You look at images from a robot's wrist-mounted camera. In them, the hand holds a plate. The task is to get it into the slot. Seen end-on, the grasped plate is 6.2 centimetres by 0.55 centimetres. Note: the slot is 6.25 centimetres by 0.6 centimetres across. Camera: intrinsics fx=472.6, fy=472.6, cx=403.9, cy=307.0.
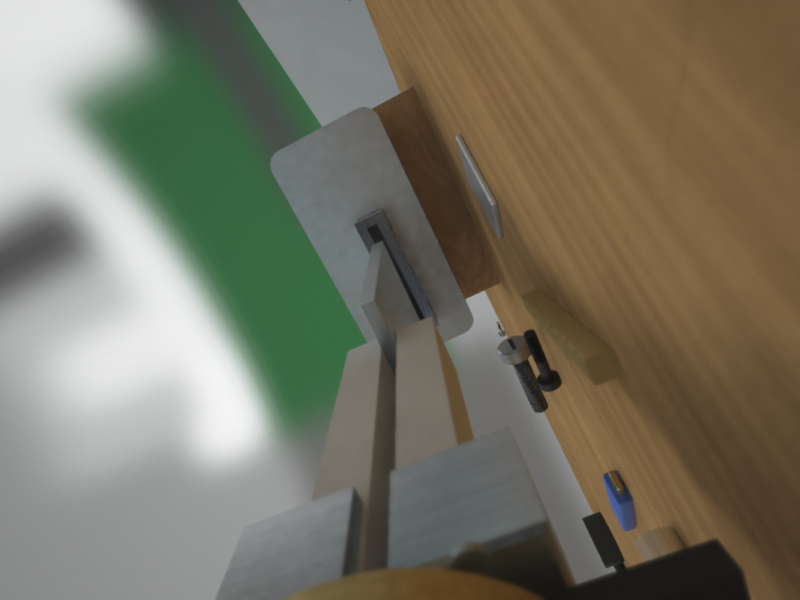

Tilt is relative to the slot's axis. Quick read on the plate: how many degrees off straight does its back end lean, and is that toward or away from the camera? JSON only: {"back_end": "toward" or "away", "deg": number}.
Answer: {"back_end": "away", "deg": 1.9}
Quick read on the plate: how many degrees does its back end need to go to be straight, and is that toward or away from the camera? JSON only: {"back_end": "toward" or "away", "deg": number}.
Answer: {"back_end": "toward", "deg": 1.9}
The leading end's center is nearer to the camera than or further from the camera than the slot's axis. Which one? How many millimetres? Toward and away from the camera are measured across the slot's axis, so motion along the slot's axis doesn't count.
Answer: 4.8 mm further
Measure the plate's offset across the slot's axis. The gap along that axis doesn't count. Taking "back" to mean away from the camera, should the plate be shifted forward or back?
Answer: forward
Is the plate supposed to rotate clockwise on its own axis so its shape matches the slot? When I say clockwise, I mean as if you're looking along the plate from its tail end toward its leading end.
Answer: No
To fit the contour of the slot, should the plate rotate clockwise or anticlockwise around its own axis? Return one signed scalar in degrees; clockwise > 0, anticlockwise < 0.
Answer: -2.1
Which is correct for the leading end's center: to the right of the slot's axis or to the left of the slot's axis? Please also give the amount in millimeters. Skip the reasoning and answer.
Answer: 2.6 mm right
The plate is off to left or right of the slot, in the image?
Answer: Right
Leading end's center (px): (403, 297)
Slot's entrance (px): (397, 276)
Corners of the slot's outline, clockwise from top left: (366, 228), (376, 223), (426, 322), (417, 326)
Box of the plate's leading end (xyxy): [372, 240, 431, 348]
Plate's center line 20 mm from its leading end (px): (403, 311)
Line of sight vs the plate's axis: 19.3°
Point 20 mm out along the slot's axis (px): (397, 287)
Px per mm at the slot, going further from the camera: 1.8
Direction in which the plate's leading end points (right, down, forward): [-0.01, -0.35, 0.94]
